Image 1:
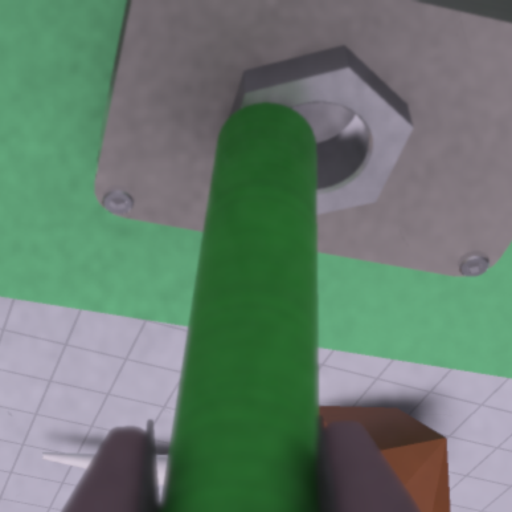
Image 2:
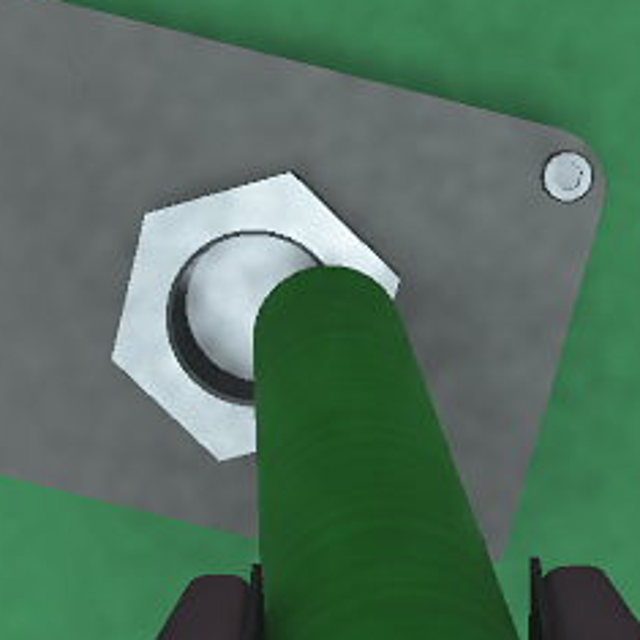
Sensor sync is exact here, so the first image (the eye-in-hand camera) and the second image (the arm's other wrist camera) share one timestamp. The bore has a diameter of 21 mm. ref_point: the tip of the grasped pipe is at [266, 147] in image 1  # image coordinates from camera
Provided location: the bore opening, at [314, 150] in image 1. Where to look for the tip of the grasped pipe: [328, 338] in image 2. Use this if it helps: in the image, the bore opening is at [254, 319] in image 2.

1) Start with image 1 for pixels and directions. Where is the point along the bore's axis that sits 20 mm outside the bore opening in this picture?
[323, 221]
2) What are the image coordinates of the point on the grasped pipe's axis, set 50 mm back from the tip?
[253, 317]
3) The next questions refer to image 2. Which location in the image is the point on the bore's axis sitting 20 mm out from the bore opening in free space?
[239, 341]
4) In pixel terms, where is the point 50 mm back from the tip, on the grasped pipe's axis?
[357, 490]
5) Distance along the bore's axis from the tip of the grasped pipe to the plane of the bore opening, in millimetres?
2 mm
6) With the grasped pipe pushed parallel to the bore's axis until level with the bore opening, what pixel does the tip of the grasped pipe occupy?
[328, 336]
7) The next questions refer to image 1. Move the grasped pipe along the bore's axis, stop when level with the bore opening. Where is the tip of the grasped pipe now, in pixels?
[265, 142]
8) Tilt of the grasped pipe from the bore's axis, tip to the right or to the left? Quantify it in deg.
right, 4 deg
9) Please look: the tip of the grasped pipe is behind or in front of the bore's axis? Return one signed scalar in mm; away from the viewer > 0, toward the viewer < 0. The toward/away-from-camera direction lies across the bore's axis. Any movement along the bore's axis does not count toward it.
-3
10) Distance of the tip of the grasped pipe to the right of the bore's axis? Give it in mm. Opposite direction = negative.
-9
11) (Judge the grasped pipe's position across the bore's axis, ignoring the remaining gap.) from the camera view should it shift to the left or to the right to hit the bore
to the right
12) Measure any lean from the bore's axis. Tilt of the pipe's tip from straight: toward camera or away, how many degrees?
Away, 9°
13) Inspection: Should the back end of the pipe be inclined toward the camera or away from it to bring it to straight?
The back end should be inclined 9° away from the camera.
